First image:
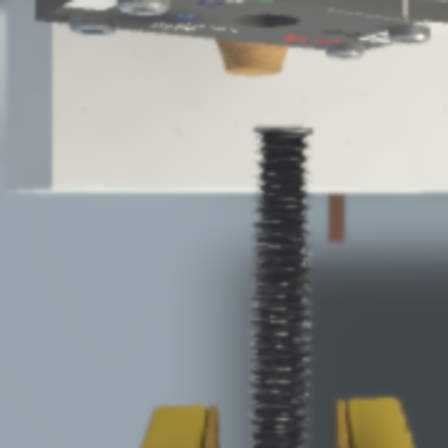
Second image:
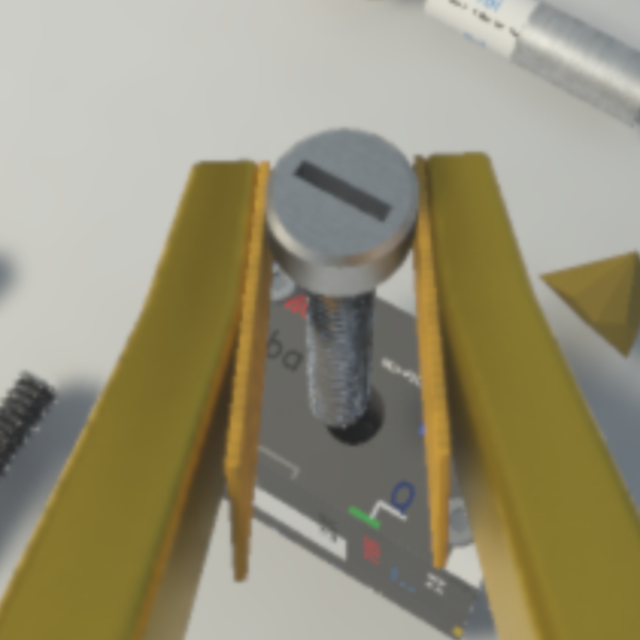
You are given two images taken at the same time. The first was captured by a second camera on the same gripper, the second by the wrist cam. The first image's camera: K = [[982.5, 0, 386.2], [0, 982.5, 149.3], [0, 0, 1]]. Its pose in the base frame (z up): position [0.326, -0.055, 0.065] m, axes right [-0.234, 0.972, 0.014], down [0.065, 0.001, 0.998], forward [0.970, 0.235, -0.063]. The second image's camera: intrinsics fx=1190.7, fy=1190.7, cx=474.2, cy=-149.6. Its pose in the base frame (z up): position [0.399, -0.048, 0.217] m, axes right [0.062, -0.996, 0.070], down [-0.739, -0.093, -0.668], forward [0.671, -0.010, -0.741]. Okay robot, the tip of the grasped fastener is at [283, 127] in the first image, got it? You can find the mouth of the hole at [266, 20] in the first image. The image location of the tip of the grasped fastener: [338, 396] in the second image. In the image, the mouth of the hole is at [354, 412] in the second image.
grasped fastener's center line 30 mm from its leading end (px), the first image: [280, 365]
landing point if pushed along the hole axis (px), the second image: [340, 429]
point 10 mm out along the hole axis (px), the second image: [354, 388]
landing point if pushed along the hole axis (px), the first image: [282, 17]
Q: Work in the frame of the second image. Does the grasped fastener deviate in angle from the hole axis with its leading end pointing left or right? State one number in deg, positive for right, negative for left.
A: -1.3
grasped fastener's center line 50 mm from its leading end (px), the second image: [342, 202]
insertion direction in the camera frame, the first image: [-0.01, -1.00, 0.06]
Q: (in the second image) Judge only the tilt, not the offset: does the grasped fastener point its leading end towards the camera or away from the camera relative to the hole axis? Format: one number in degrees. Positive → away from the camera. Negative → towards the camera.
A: -3.2
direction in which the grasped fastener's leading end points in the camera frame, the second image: [-0.09, 0.71, 0.70]
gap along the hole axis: 14 mm
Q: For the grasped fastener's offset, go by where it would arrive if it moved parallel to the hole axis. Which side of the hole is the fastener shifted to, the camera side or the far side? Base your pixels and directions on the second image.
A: The camera side, 2 mm.
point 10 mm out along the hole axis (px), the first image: [267, 97]
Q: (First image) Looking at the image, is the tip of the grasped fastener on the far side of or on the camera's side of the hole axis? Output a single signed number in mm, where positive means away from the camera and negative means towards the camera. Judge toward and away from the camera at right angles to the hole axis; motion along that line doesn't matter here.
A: -2
